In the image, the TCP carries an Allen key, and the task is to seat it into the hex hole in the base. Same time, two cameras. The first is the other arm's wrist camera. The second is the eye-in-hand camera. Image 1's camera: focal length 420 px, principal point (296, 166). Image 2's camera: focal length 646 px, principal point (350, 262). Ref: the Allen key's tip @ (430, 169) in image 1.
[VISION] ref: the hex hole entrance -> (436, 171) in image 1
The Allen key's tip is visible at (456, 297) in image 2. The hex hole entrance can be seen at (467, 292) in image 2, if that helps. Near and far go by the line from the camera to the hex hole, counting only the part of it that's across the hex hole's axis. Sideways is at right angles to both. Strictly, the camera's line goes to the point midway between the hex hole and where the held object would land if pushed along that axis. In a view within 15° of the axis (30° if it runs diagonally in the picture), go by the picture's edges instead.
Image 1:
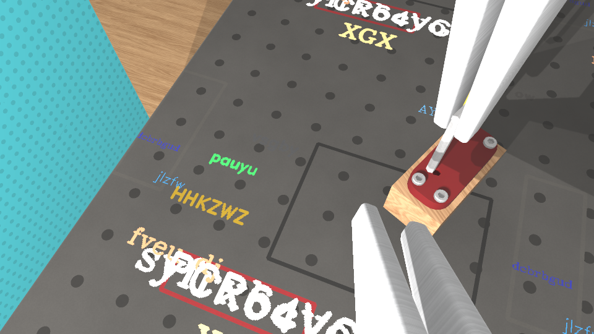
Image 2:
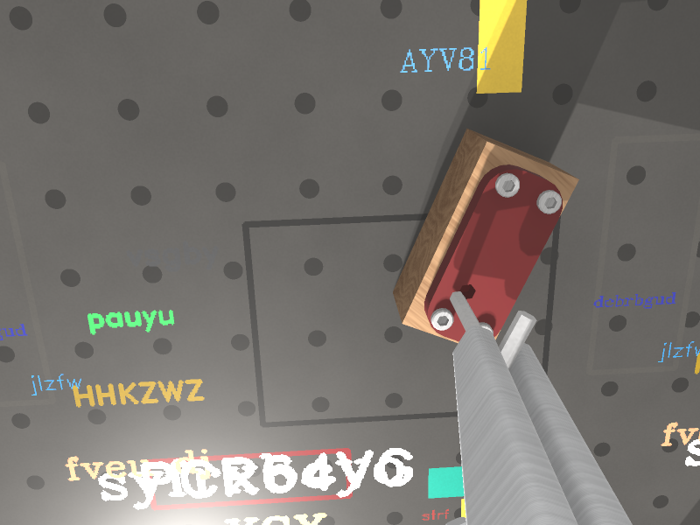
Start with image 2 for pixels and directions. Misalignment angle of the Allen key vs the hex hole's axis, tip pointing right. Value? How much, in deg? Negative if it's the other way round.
0.0
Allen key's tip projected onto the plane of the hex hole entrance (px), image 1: (429, 170)
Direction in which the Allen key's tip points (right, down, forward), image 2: [-0.05, -0.34, 0.94]
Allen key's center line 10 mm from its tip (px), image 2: (464, 311)
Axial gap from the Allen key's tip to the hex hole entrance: 1.5 mm
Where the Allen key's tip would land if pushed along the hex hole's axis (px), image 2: (455, 295)

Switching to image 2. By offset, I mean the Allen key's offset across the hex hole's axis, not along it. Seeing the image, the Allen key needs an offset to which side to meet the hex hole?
The right

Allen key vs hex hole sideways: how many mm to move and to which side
3.5 mm, right
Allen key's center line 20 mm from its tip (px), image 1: (441, 148)
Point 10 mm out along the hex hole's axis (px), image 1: (442, 161)

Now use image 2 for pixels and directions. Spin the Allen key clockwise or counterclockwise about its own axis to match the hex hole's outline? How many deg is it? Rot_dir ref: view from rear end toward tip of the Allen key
1.0 degrees counterclockwise
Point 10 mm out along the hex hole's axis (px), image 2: (474, 305)
